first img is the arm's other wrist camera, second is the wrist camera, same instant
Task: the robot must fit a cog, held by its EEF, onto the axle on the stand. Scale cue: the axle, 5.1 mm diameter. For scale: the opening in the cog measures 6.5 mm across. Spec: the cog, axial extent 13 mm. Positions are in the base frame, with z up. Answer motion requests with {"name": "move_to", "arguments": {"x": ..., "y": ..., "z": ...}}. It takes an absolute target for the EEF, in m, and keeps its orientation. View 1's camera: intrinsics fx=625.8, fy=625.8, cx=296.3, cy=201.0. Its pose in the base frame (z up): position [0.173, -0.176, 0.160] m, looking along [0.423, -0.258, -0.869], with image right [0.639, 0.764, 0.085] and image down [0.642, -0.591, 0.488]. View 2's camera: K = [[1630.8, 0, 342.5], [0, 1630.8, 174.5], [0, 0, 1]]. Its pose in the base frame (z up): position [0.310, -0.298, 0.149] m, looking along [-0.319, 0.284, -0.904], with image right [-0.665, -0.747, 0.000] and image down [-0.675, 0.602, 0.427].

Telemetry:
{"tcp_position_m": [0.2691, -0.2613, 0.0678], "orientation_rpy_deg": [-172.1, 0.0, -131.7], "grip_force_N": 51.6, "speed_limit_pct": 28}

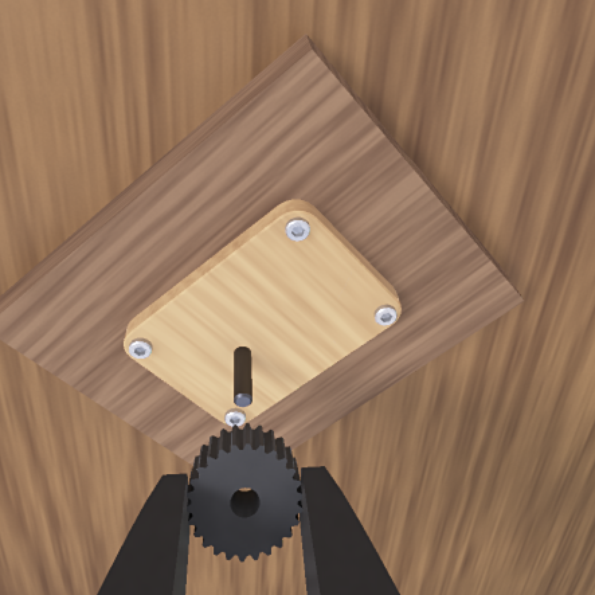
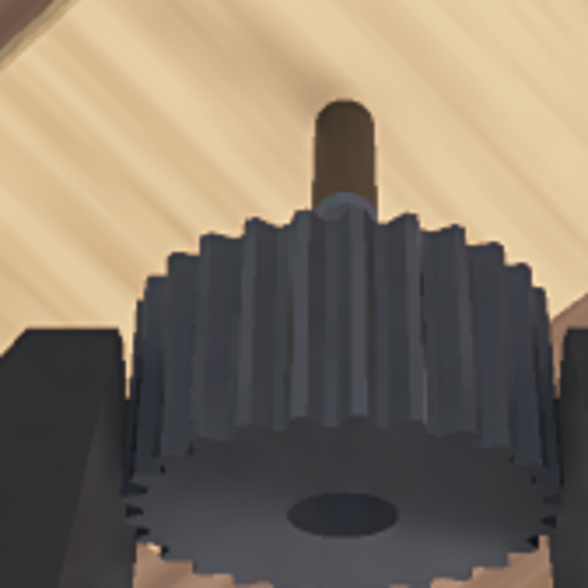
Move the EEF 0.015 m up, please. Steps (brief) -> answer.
Now at [0.2691, -0.2613, 0.0678]
Move by [0.0000, 0.0000, 0.0150]
x: 0.2691 + 0.0000 = 0.2691
y: -0.2613 + 0.0000 = -0.2613
z: 0.0678 + 0.0150 = 0.0828
Final answer: {"name": "move_to", "arguments": {"x": 0.2691, "y": -0.2613, "z": 0.0828}}
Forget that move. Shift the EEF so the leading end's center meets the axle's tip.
{"name": "move_to", "arguments": {"x": 0.2663, "y": -0.2590, "z": 0.0476}}
